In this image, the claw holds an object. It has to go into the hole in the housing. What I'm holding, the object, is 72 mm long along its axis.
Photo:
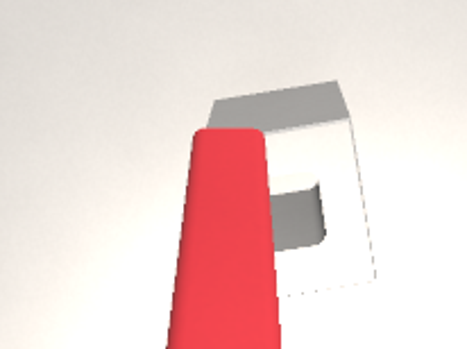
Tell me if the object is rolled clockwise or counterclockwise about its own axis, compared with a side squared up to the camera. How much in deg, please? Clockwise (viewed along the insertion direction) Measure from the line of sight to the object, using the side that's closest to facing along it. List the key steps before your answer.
Across its tip, its midline runs from (191, 163) to (264, 164)
Square to the camera, that would run from (191, 164) to (264, 164)
So it's rolled about 1° clockwise
Answer: Clockwise, 1°
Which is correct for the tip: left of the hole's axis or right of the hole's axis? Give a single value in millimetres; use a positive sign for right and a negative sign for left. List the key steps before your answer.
Tip at (227, 164), hole at (288, 212)
Gap along the axis ≈ 9.5 mm
Pushed straight in, it lands at (231, 142)
Its miss has a component of 60.0 px left
Scale that way ≈ 6.57 px/mm
Offset = 60.0 / 6.57 = 9.1 mm
Answer: -9.1
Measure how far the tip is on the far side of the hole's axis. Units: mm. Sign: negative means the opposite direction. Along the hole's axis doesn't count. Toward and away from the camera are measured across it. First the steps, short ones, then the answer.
Tip at (227, 164), hole at (288, 212)
Gap along the axis ≈ 9.5 mm
Pushed straight in, it lands at (231, 142)
Its miss has a component of 66.2 px toward the camera
Scale that way ≈ 7.03 px/mm
Offset = 66.2 / 7.03 = 9.4 mm
Answer: -9.4
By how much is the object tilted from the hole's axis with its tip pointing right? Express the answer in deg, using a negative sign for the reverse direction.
-4
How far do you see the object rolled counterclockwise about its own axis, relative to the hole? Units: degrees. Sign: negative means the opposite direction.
-11
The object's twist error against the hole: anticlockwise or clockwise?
The twist error is clockwise.
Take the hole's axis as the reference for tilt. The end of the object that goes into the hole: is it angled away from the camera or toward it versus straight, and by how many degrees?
Toward the camera, 9°
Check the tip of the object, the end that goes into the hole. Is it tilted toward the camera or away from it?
Toward the camera
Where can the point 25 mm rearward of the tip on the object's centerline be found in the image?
(224, 289)
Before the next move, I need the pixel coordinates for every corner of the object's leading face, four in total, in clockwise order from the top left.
(193, 127), (265, 128), (262, 201), (189, 199)
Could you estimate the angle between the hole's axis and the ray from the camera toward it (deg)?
21°
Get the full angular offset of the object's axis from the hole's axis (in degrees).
10°
